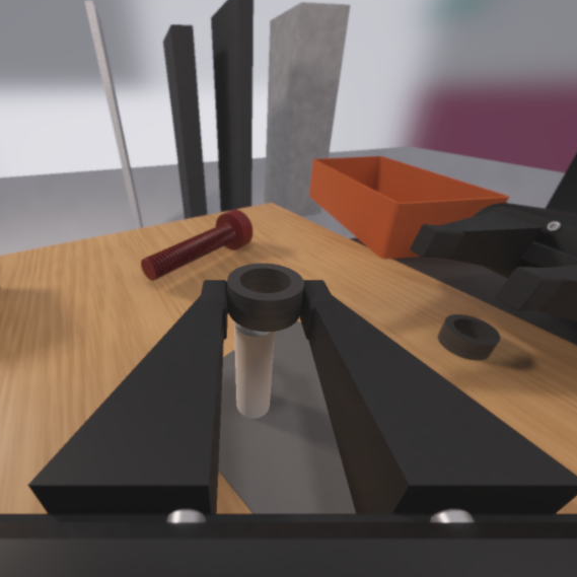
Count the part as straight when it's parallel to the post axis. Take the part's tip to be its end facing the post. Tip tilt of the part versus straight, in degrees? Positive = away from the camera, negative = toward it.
-3.0°
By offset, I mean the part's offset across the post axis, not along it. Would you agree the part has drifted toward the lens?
Yes
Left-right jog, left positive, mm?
3 mm
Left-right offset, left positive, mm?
-3 mm
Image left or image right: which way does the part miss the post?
Image right
